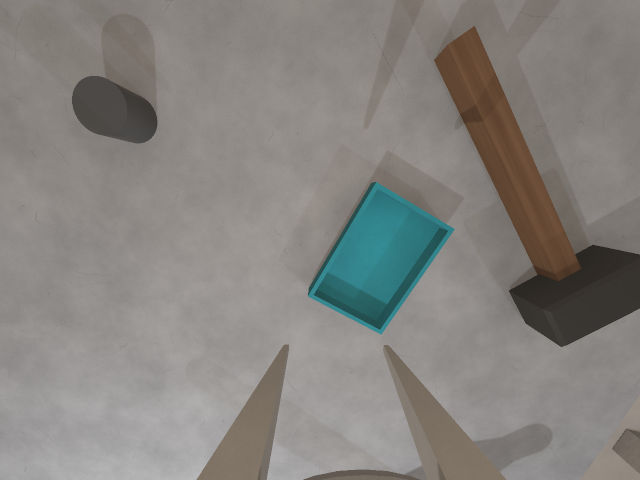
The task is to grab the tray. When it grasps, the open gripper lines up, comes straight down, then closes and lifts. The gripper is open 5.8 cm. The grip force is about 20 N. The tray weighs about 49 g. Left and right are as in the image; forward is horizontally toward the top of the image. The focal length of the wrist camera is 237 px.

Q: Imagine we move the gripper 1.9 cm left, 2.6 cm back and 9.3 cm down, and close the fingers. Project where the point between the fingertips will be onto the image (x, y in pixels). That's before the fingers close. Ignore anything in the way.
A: (311, 310)

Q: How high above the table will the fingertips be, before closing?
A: 0.4 cm

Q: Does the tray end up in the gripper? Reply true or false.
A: false

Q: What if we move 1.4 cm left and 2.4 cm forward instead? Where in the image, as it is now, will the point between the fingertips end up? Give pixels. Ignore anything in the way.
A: (312, 311)

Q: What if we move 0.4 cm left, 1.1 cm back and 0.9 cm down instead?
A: (329, 353)
